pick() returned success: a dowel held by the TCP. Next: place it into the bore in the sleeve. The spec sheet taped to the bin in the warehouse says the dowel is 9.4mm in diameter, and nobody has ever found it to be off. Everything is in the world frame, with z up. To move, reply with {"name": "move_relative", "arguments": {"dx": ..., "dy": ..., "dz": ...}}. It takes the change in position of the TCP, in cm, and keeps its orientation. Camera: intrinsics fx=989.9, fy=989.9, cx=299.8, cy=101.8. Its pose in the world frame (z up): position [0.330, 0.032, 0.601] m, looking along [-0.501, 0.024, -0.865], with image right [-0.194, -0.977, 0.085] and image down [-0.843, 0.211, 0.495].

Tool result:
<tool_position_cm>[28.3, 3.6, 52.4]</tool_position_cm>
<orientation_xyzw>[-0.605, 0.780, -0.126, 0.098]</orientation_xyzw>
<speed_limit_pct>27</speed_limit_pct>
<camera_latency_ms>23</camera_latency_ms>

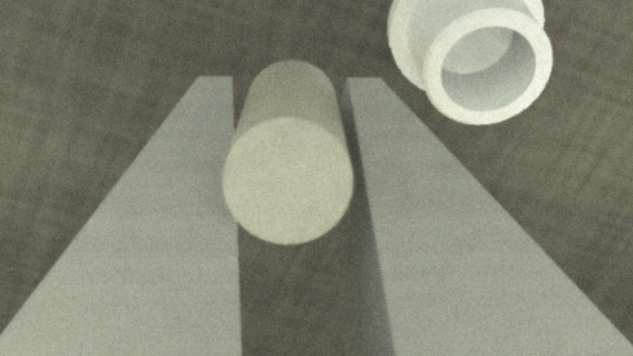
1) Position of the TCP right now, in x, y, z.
[28.3, 3.6, 52.4]
